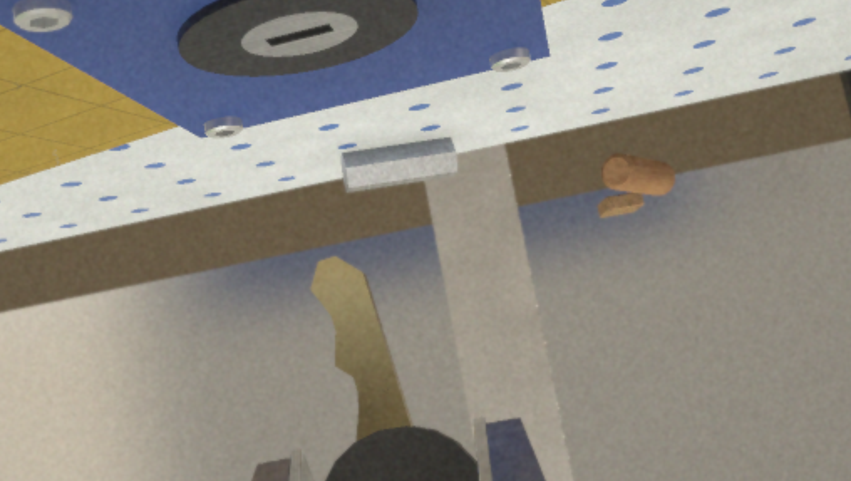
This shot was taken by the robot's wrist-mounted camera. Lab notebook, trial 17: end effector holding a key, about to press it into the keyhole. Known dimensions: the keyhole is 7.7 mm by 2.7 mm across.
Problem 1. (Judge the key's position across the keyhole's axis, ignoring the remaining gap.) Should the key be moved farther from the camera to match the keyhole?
No

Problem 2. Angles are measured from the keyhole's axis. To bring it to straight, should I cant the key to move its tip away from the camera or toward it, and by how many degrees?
Tip toward the camera, 3°

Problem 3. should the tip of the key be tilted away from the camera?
no

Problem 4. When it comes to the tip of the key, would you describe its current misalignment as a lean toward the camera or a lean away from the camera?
Away

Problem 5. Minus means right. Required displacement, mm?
-1.2 mm

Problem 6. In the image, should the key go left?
No

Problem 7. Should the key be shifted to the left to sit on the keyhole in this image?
No

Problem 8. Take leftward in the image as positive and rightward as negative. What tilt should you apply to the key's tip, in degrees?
-7°

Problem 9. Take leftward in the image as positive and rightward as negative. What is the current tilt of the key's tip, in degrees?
7°
